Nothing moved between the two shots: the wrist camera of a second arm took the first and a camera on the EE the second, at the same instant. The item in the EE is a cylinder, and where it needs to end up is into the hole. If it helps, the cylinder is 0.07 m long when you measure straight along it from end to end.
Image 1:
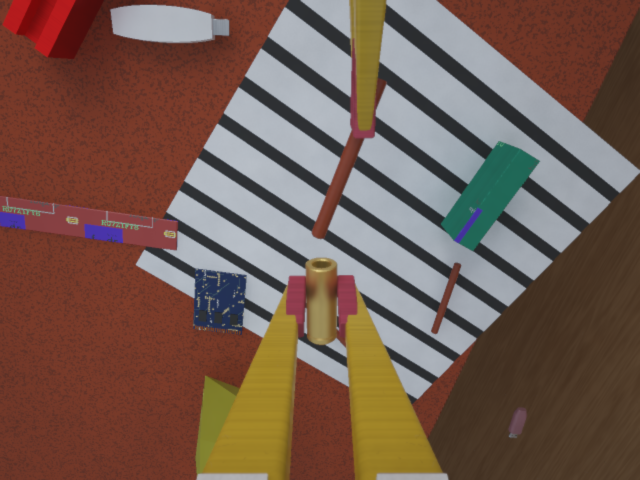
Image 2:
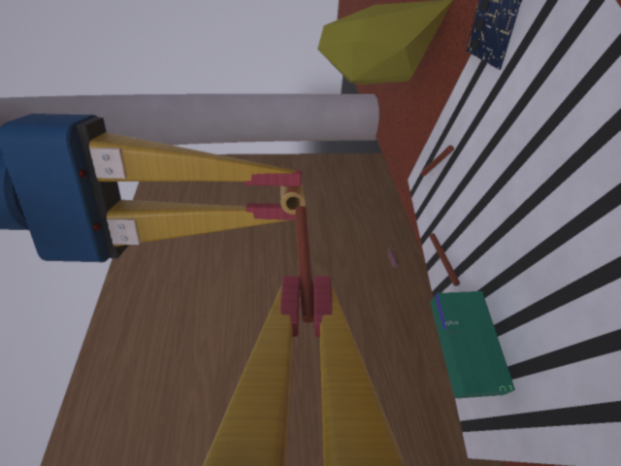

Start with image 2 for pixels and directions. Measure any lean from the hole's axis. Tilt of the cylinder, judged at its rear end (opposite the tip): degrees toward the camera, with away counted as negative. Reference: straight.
-20.4°
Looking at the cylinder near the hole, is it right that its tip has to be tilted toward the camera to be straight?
No
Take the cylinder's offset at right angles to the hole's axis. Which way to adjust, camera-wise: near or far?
Far.
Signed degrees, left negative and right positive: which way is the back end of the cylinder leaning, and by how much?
-2.7°
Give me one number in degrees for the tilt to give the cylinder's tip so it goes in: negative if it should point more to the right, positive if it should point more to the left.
+2.7°
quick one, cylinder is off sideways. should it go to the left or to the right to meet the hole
to the left
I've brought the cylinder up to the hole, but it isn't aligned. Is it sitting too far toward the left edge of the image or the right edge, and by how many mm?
The right edge, 3.8 mm
